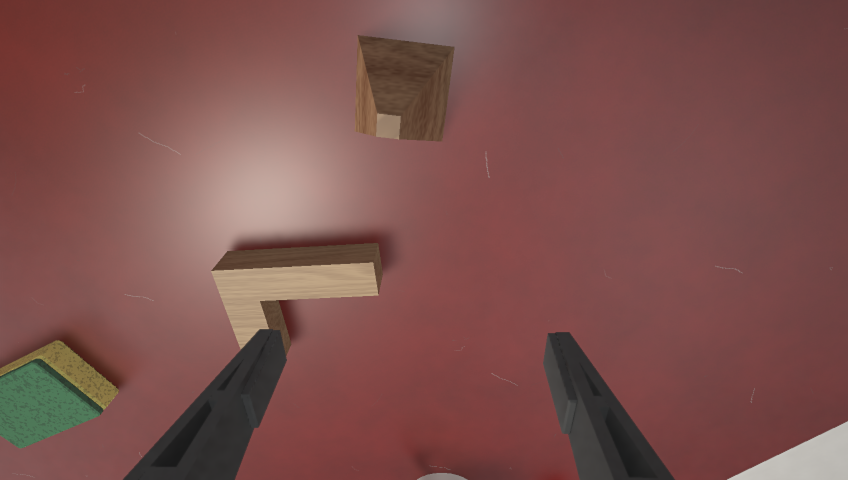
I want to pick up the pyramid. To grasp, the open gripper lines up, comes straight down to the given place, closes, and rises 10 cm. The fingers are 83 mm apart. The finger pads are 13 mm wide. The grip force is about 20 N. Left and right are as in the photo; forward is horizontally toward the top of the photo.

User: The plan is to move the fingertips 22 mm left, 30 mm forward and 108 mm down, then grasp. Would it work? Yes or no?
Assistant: No

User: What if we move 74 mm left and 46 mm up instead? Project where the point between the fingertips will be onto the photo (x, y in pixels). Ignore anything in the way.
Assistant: (82, 477)

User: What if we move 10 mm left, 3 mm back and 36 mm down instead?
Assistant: (393, 287)

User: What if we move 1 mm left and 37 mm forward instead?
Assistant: (408, 245)

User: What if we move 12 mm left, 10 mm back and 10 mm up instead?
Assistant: (374, 392)
